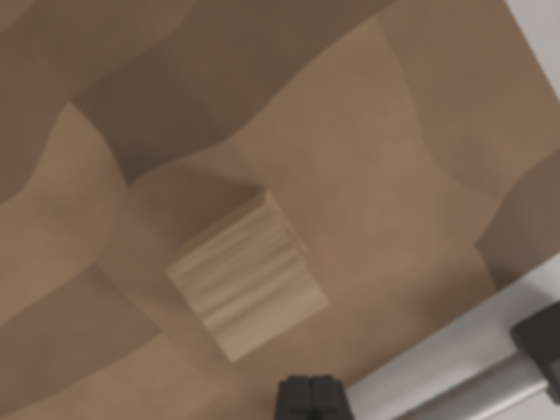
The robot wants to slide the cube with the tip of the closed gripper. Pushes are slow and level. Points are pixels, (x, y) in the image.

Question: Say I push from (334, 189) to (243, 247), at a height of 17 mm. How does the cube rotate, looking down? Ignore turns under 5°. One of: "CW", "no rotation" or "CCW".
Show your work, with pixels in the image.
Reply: In the image, it goes mostly left.
The center of mass is at (250, 271). Projected to the push's height, it's at (251, 266).
The push's line passes above the center of mass.
Pushing left, above the center of mass, turns it counterclockwise.
Answer: CCW
